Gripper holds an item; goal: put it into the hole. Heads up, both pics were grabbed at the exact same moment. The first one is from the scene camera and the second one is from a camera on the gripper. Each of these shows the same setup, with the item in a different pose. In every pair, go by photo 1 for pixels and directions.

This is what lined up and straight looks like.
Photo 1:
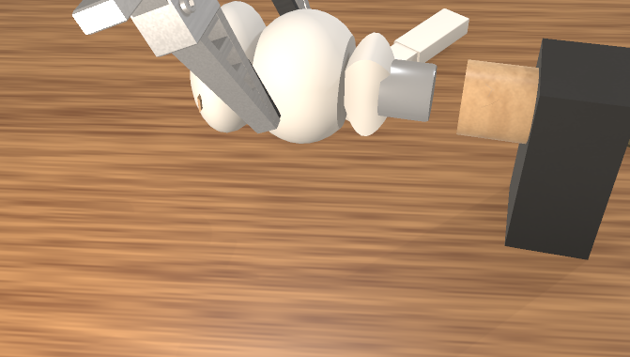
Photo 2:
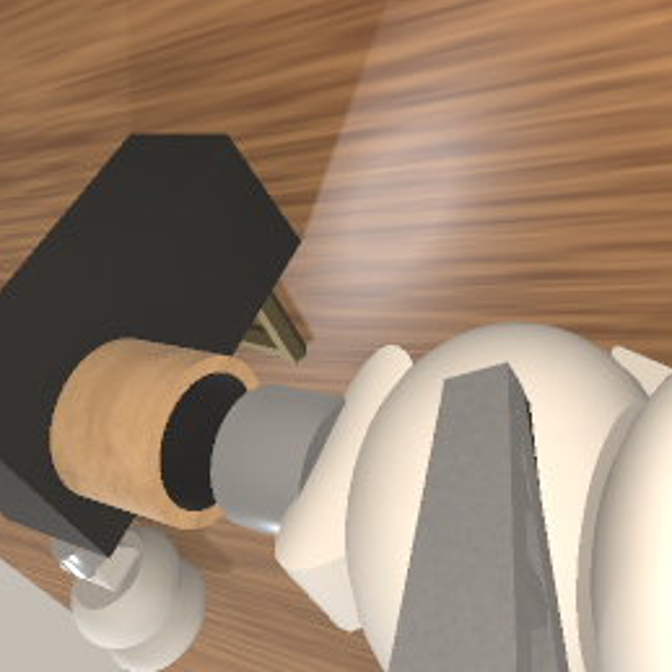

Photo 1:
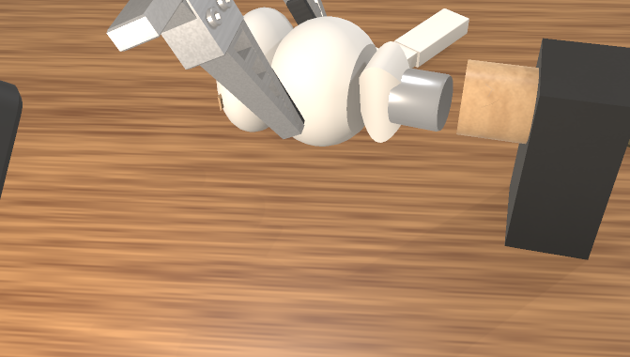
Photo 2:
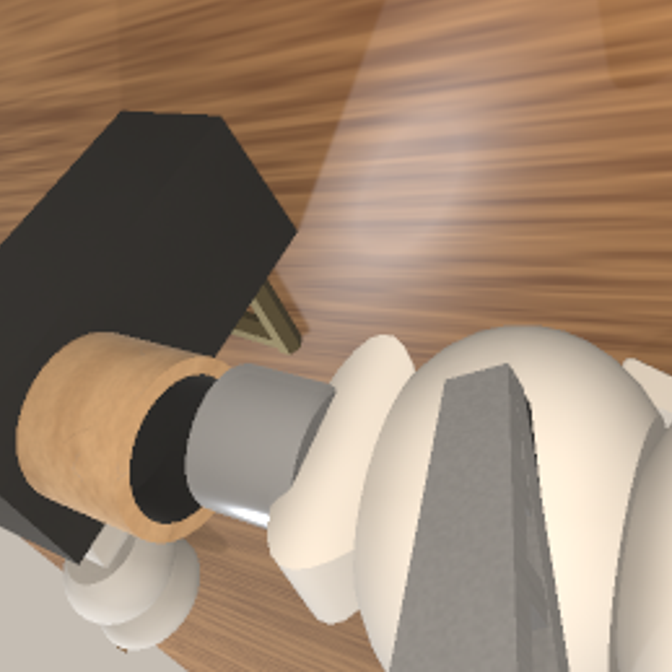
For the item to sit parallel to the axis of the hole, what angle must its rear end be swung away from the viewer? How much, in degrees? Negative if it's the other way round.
-11
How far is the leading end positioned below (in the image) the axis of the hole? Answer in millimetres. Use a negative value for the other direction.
2.4
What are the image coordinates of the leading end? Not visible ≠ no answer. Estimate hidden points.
(445, 103)

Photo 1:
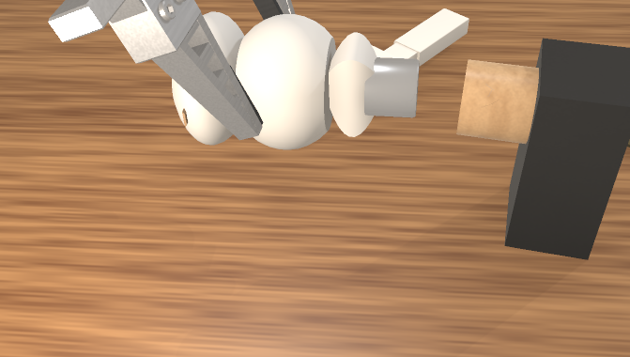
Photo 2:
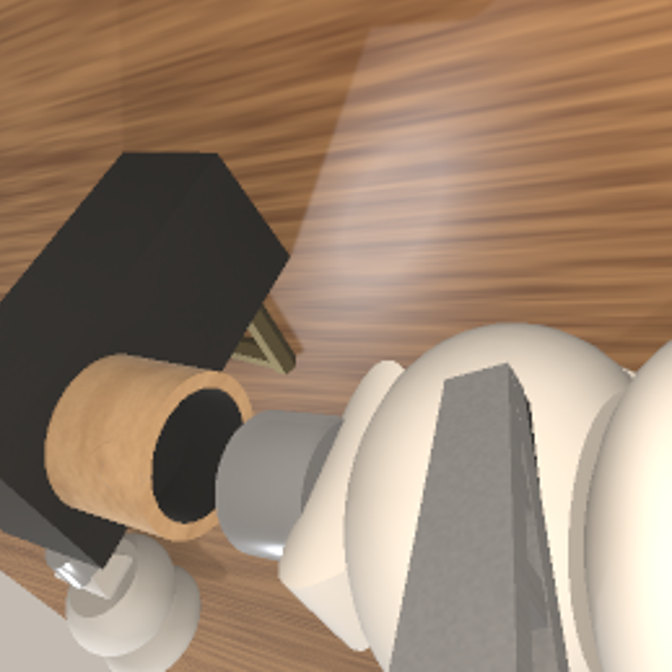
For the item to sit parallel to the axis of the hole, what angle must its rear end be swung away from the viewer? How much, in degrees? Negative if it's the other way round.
3
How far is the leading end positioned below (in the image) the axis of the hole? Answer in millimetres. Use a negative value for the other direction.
-0.8
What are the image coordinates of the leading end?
(417, 88)
